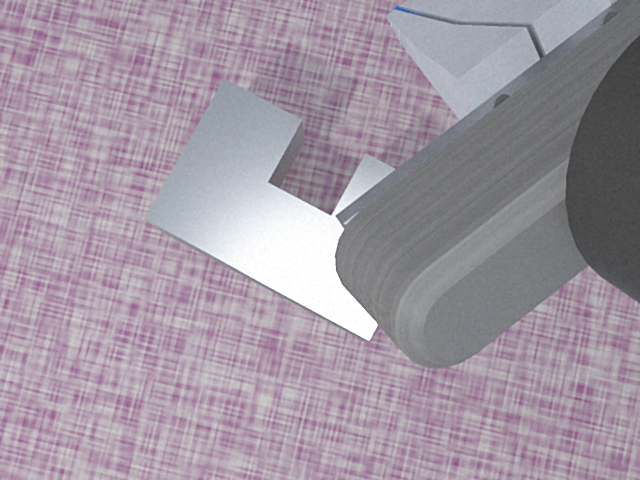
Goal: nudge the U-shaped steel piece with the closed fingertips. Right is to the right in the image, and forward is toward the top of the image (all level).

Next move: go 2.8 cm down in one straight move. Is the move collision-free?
No
